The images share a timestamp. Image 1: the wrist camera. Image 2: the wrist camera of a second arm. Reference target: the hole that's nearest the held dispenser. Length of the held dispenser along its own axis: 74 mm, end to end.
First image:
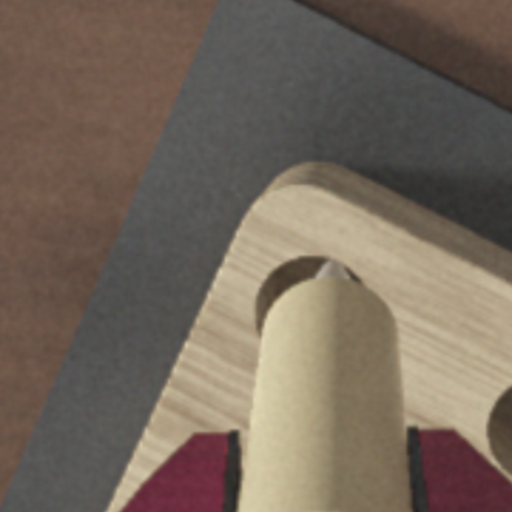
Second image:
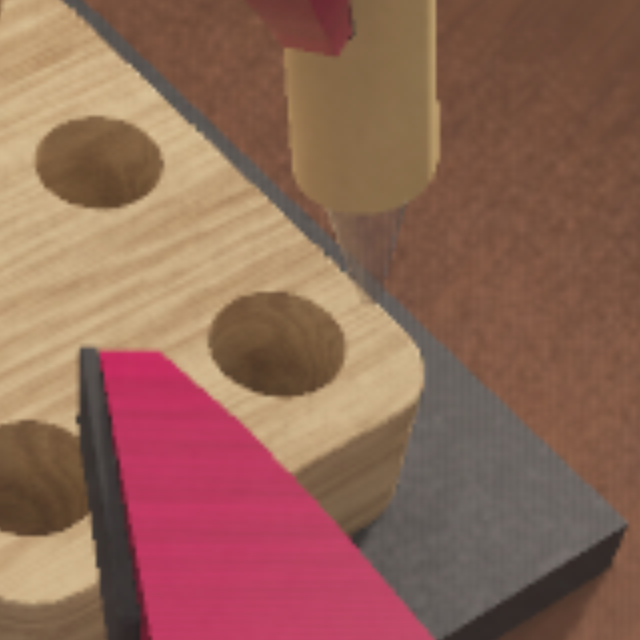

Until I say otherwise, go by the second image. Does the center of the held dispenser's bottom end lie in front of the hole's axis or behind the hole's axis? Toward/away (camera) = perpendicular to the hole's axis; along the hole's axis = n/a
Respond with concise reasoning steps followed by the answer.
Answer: The second image: tip at (369, 298), hole at (277, 343)
The first image: tip at (333, 267), hole at (313, 314)
Let g be the gap along the axis, d the offset away from the second image's camera, and s the offset to the right in the second image
s ≈ 9.7 mm
In the second image it looks 7.0 mm out along the axis: 0.65 g + 0.76 d - 0.02 s = 7.0
In the first image it looks -0.1 mm across the axis (right is positive): -0.78 d - 0.63 s = -0.1
Solving: g = 20.1 mm, d = -7.7 mm
Answer: In front
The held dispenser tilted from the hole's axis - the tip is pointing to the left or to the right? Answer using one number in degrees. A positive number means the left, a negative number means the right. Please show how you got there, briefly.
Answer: Tip at (369, 298)
30 mm back along its center line: (362, 114)
If it were straight, that would be at (412, 113)
The difference has a component of 48.9 px to the left
At about 9.57 px/mm, that's 48.9 / 9.57 = 5.1 mm
Its rear end leans asin(5.1 / 30) = 10° that way, so its tip points to the right
Answer: -10
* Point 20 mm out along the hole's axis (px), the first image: (297, 352)
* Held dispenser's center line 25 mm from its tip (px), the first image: (330, 349)
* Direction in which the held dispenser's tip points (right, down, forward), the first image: [0.01, -0.49, 0.87]
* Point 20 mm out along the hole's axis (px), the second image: (297, 235)
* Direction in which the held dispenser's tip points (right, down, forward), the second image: [0.17, 0.62, 0.76]
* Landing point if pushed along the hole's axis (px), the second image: (345, 405)
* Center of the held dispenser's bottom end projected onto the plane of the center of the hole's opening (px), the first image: (346, 236)
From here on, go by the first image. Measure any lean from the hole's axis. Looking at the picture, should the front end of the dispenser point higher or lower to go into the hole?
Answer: lower
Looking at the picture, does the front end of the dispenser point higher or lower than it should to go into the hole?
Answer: higher
